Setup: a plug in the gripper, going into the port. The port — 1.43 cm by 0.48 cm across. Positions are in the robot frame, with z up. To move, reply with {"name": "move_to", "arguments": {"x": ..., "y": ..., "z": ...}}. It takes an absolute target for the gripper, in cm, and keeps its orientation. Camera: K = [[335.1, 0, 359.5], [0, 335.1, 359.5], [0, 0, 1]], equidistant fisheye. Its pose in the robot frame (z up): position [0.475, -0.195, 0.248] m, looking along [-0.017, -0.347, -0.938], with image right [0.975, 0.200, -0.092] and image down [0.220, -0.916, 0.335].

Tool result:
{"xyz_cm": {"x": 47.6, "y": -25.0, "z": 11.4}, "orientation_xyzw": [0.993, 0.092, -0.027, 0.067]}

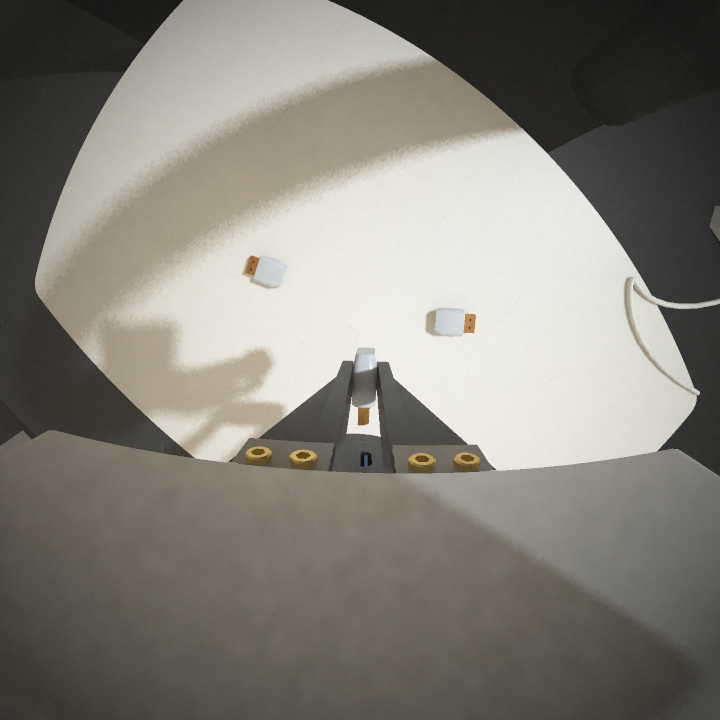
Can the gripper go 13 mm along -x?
{"name": "move_to", "arguments": {"x": 46.3, "y": -25.0, "z": 11.4}}

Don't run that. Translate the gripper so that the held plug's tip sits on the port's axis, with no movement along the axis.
{"name": "move_to", "arguments": {"x": 47.8, "y": -24.8, "z": 12.1}}

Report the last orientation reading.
[0.993, 0.092, -0.027, 0.067]
